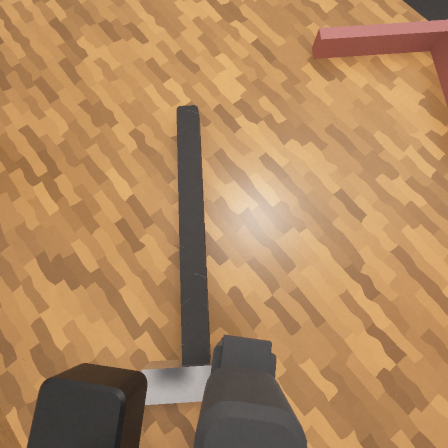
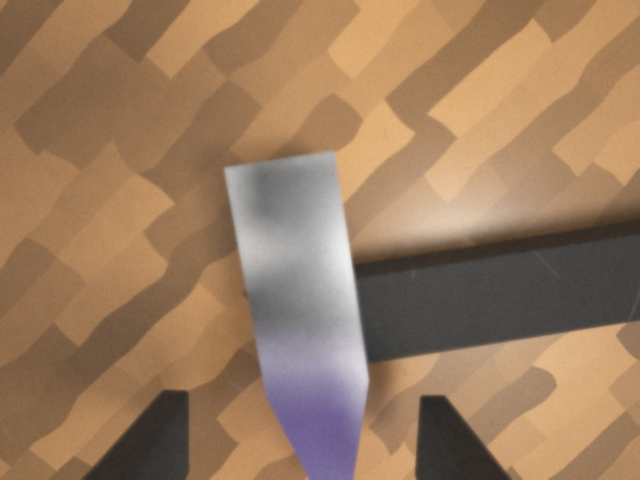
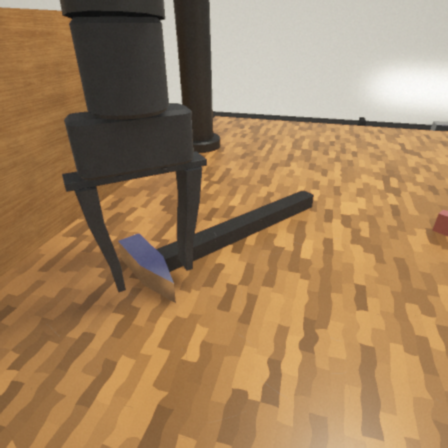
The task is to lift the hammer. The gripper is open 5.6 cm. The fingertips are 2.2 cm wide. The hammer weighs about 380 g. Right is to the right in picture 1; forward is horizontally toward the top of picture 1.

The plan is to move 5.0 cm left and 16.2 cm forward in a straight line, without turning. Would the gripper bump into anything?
Yes.
